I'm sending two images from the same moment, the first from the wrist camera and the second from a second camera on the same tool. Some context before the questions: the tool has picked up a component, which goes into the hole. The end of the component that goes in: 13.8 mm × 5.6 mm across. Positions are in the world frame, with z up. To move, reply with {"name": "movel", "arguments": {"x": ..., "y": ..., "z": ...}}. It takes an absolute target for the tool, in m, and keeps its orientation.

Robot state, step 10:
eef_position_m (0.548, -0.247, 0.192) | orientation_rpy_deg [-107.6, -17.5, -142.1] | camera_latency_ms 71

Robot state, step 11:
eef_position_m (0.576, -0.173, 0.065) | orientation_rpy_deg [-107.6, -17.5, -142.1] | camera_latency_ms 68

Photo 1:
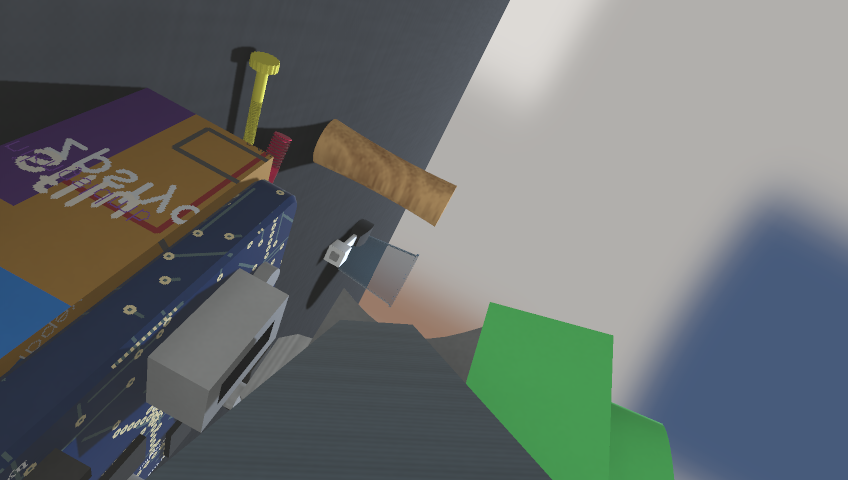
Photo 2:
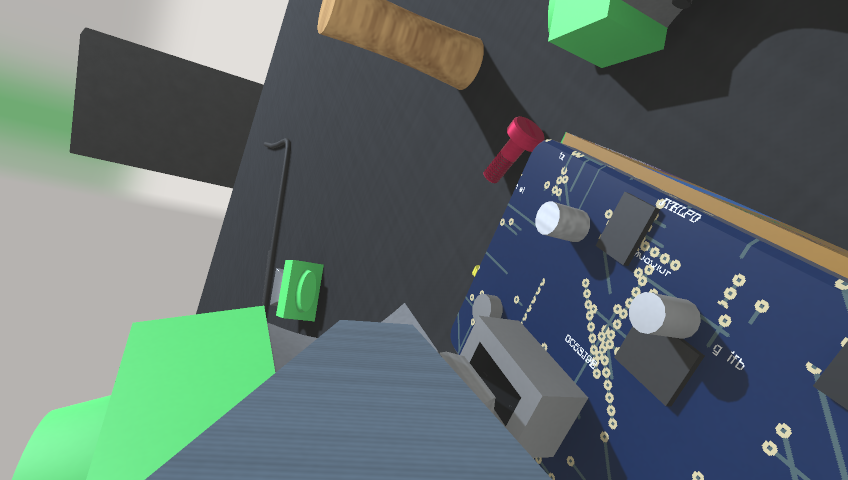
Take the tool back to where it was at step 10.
{"name": "movel", "arguments": {"x": 0.548, "y": -0.247, "z": 0.192}}

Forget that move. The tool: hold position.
{"name": "movel", "arguments": {"x": 0.576, "y": -0.173, "z": 0.065}}

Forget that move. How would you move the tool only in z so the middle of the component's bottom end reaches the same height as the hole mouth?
{"name": "movel", "arguments": {"x": 0.576, "y": -0.173, "z": 0.062}}
